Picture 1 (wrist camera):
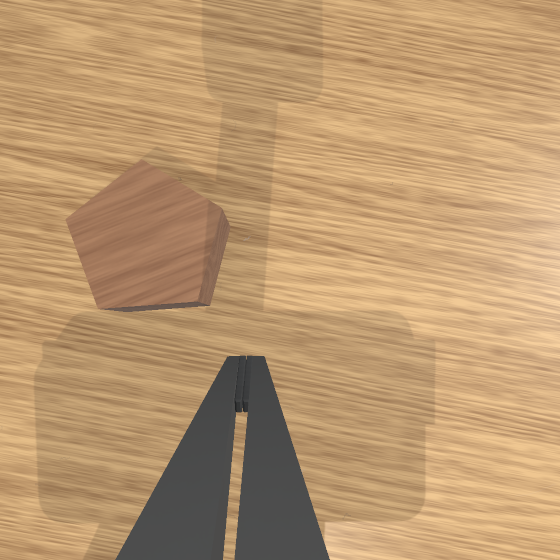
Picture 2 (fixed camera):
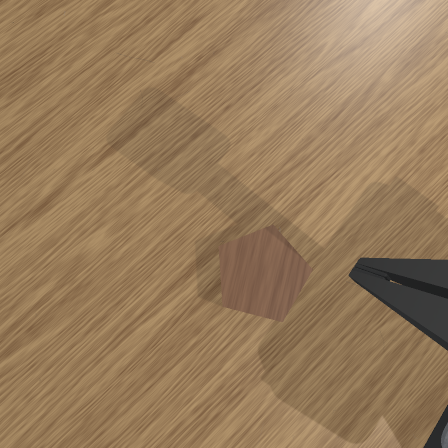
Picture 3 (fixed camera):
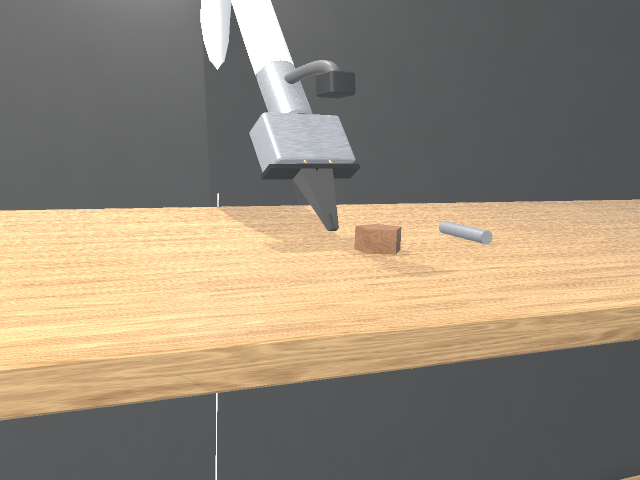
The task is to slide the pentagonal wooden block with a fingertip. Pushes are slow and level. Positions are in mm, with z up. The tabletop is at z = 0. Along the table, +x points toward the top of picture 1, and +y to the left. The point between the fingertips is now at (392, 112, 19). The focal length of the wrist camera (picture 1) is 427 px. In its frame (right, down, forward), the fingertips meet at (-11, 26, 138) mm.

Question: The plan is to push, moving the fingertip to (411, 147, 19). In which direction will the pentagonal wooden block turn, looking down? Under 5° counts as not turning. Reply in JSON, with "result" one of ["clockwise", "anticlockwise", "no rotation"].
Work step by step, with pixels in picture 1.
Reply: The push goes from (246, 360) to (141, 303).
In picture 1, it goes mostly left.
The center of mass is at (156, 246). Projected to the push's height, it's at (150, 242).
The push's line passes below the center of mass.
Pushing left, below the center of mass, turns it clockwise.
Answer: {"result": "clockwise"}
